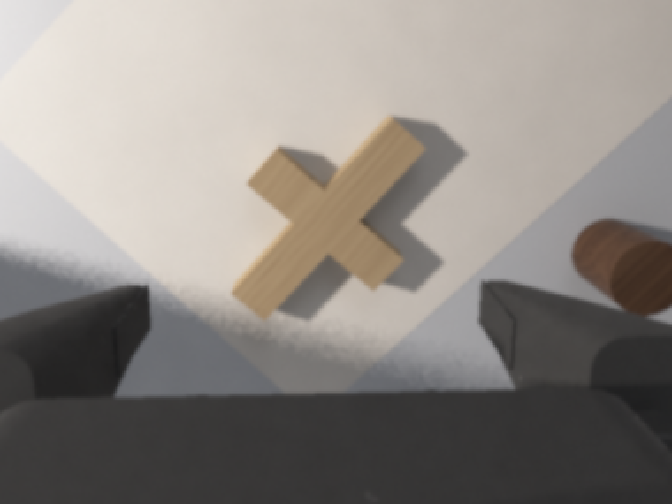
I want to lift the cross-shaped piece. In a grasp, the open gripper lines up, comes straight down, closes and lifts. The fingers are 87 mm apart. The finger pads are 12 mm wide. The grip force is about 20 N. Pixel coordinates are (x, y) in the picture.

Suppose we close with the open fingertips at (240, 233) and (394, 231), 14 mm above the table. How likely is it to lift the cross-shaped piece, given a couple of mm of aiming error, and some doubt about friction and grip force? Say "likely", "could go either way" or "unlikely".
could go either way
